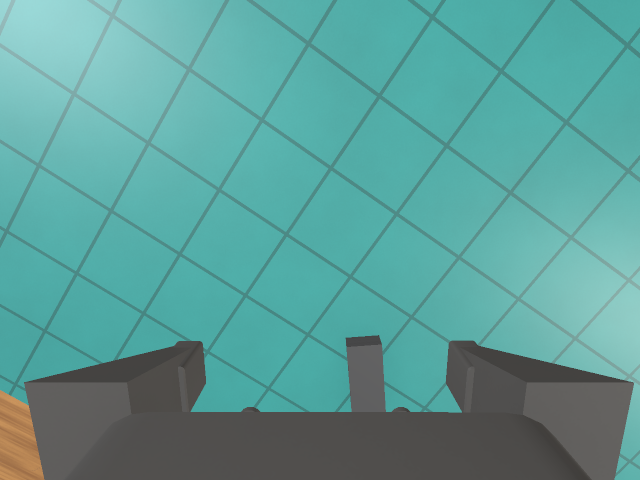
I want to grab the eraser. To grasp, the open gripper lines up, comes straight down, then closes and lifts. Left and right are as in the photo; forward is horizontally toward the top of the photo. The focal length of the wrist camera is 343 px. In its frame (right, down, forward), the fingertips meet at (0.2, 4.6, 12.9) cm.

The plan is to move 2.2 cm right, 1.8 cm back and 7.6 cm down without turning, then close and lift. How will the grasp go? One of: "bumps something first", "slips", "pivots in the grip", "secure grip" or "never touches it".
never touches it

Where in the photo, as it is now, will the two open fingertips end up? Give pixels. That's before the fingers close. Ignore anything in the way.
(285, 319) and (436, 319)

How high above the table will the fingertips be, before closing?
0.7 cm
